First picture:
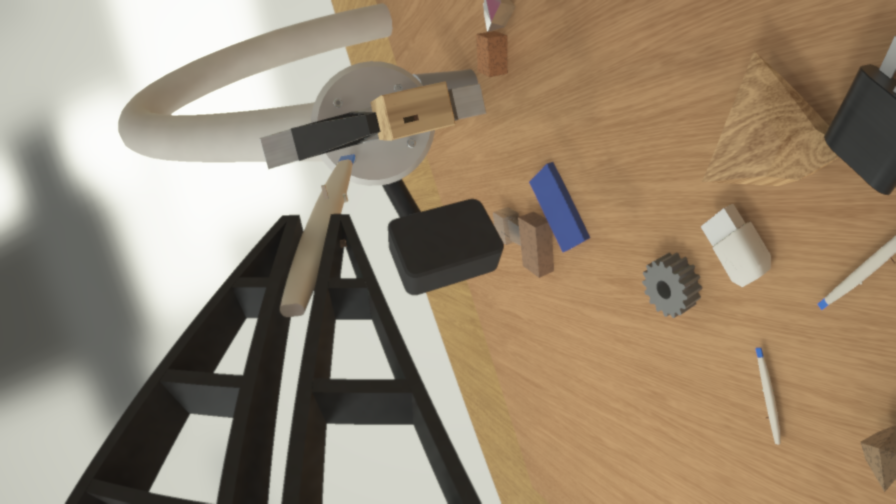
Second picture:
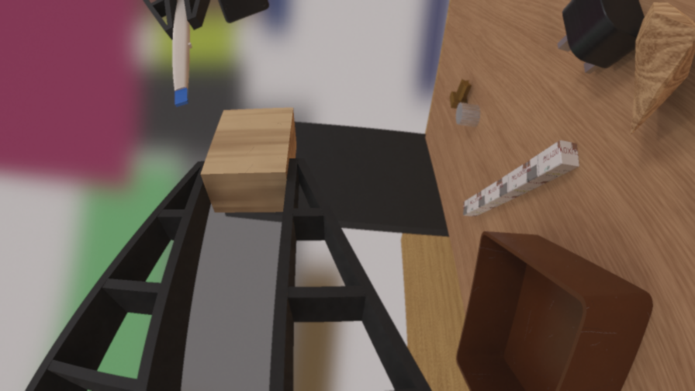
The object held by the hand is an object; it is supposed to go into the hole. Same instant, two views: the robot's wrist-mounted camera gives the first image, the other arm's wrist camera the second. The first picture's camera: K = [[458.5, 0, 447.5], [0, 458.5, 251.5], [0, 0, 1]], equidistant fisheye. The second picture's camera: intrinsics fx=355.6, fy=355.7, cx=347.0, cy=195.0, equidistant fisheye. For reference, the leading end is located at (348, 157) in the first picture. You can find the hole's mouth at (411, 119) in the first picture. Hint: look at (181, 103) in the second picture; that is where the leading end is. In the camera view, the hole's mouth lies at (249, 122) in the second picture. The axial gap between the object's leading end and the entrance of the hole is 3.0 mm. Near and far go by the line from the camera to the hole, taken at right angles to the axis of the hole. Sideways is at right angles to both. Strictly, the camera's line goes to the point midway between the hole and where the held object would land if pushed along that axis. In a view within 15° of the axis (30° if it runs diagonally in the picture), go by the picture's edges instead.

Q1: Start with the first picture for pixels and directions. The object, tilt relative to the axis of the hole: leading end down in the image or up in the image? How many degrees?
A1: 17° up
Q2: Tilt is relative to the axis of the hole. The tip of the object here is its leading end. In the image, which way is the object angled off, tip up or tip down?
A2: Tip up
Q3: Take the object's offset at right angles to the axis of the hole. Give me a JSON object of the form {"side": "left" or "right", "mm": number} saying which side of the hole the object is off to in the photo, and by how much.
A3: {"side": "left", "mm": 20.4}
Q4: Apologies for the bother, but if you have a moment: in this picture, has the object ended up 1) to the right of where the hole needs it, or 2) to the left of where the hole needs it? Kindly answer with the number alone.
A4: 2
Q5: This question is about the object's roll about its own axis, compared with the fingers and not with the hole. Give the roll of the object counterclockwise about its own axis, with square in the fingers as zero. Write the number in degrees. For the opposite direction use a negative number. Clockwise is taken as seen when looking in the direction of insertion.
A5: 9
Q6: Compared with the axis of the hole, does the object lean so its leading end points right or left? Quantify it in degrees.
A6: 12° right
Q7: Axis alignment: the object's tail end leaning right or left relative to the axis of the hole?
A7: left
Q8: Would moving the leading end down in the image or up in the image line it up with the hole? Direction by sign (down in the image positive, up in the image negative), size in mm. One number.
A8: -11.5
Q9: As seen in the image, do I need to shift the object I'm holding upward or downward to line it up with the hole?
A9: upward
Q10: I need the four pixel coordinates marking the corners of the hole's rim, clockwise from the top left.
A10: (402, 117), (417, 114), (419, 120), (404, 123)
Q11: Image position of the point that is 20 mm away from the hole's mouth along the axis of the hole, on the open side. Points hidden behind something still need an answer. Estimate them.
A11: (426, 116)
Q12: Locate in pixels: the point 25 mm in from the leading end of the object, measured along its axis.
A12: (334, 190)
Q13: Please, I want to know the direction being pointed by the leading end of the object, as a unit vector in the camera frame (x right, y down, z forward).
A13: [-0.06, -0.53, 0.85]
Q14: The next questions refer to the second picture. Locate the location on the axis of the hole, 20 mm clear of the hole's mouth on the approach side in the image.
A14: (259, 89)
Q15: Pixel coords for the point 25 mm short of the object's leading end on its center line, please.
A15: (181, 57)
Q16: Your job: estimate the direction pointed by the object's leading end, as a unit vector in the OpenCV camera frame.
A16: [0.31, 0.85, -0.43]
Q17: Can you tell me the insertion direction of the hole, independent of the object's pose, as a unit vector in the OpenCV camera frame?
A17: [0.05, 0.74, -0.67]
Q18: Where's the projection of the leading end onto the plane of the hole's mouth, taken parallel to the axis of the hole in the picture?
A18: (178, 109)
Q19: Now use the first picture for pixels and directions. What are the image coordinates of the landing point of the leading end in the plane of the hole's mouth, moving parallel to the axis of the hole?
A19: (347, 156)
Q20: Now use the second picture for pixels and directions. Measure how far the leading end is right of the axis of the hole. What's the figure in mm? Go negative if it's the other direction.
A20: -22.7
